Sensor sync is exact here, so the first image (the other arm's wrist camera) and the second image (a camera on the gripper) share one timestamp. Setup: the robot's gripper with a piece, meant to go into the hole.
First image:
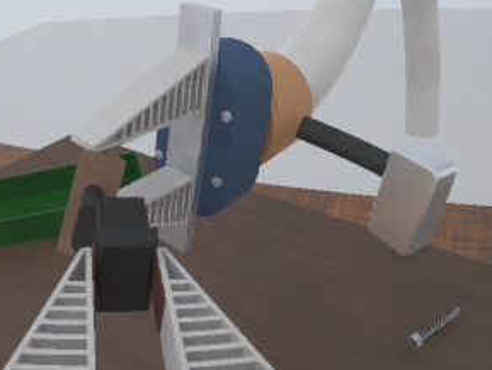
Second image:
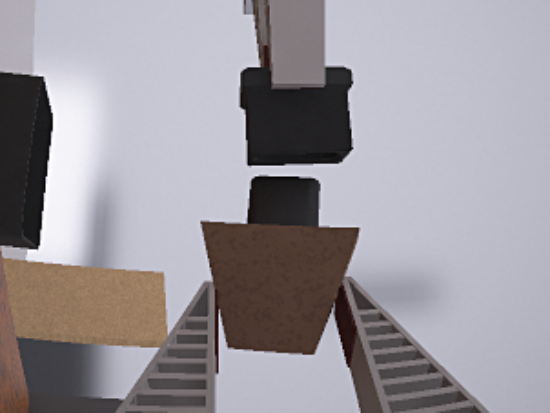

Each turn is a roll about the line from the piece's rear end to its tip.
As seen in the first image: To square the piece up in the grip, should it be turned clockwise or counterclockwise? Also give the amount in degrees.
Counterclockwise, 11 degrees

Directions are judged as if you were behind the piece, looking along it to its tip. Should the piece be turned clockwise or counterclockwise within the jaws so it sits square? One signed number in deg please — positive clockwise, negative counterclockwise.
11

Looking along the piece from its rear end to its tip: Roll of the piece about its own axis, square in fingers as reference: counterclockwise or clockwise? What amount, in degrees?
Counterclockwise, 11 degrees
